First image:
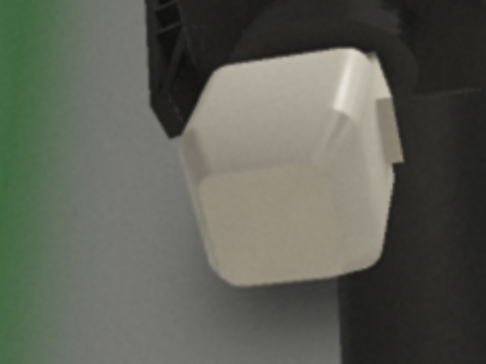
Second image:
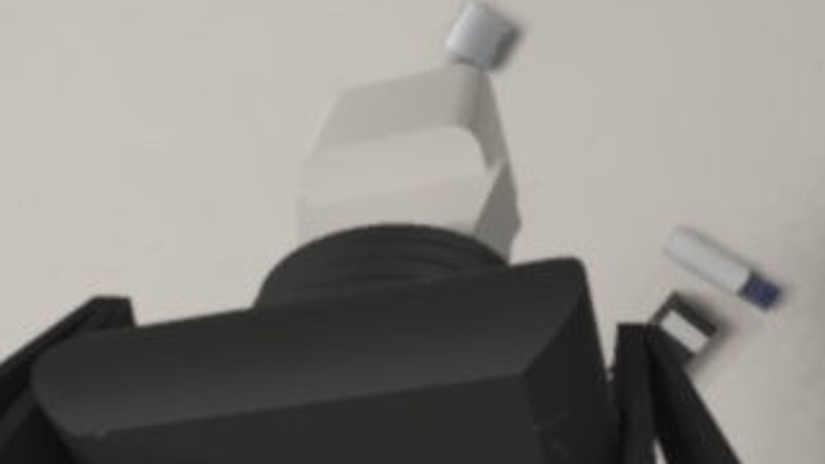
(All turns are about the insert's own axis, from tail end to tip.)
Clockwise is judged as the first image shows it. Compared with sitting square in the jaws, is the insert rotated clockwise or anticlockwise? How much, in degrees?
Clockwise, 13.9°

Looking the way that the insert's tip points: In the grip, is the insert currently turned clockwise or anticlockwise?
Anticlockwise

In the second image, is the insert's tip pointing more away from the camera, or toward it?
Away

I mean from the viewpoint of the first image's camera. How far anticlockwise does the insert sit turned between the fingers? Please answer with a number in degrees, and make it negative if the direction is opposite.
-13.9
